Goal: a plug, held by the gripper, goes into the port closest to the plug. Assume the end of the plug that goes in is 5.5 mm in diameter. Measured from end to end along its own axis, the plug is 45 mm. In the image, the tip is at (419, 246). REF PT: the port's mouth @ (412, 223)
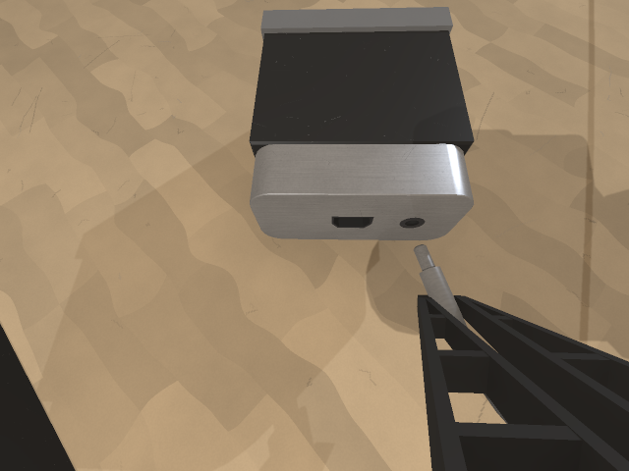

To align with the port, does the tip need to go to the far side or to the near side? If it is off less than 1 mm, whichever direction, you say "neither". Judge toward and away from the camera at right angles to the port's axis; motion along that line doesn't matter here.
near side

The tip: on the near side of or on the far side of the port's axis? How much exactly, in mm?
far side, 2 mm

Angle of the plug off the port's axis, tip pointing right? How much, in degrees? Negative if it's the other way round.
-15
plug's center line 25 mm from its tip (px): (444, 303)
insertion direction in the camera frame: [0.03, -0.92, 0.39]
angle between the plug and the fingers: 60°
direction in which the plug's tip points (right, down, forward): [-0.25, -0.88, 0.40]
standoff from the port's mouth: 10 mm
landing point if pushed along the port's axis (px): (416, 224)
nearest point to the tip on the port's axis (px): (414, 245)
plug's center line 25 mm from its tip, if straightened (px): (426, 306)
